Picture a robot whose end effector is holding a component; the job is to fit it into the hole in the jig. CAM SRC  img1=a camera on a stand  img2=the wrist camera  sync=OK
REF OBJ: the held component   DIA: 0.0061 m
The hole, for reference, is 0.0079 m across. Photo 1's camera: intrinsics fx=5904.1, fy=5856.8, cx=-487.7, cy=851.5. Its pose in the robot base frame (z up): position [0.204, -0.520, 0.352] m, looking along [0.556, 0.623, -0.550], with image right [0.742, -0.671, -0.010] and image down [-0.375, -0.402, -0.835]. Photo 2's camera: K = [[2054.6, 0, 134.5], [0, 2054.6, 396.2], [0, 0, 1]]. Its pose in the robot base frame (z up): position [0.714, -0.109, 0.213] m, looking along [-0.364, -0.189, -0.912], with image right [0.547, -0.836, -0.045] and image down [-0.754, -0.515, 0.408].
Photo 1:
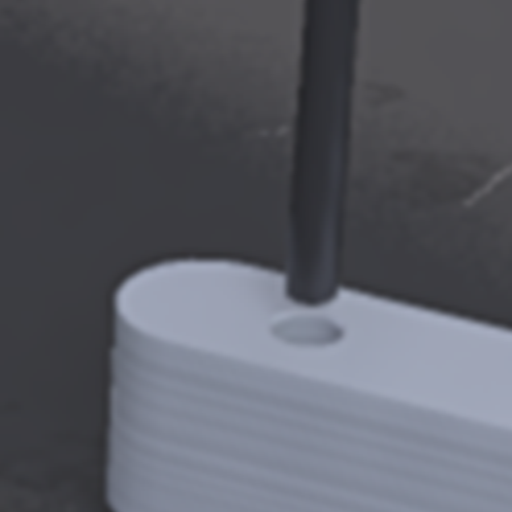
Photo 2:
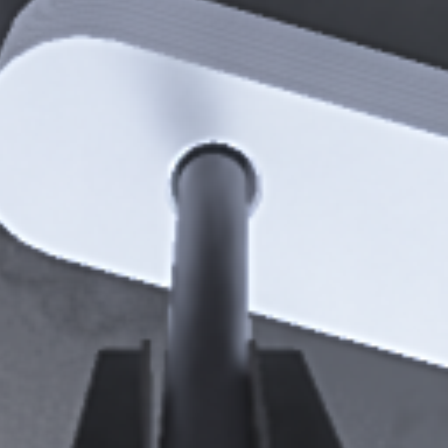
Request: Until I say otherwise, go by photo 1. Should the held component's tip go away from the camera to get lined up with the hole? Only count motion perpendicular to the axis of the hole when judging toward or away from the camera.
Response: No
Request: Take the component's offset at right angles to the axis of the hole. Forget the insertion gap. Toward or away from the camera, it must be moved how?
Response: Toward the camera
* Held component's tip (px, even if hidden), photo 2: [213, 185]
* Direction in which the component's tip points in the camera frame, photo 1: [0.01, 0.84, 0.55]
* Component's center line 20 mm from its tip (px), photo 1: [322, 137]
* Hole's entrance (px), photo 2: [213, 186]
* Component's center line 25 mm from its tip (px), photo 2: [209, 286]
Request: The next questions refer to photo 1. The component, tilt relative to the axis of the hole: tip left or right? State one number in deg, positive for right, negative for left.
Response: 0.0
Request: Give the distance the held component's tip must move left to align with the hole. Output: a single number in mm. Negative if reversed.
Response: 0.1
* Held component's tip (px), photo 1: [310, 296]
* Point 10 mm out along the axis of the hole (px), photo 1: [313, 249]
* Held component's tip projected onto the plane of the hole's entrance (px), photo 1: [308, 322]
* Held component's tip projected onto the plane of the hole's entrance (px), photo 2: [213, 173]
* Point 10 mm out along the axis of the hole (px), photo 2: [212, 222]
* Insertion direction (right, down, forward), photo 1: [0.01, 0.84, 0.55]
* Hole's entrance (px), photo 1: [307, 327]
